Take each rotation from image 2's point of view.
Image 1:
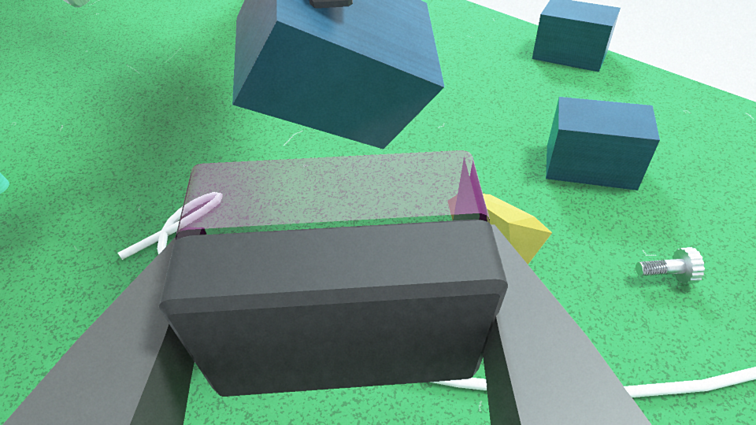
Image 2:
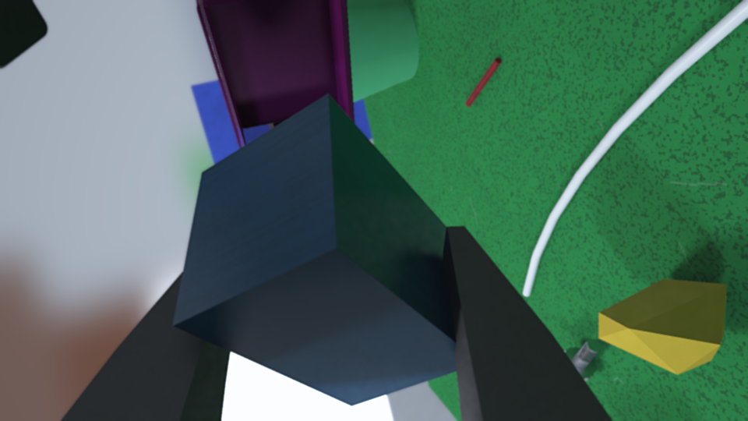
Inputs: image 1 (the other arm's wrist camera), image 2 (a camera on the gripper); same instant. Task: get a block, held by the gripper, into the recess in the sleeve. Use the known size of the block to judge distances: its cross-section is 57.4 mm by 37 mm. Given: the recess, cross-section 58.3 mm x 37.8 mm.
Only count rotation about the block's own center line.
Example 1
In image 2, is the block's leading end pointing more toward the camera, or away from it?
away
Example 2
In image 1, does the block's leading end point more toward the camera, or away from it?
toward
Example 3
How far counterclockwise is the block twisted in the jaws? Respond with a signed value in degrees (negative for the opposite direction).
31.3
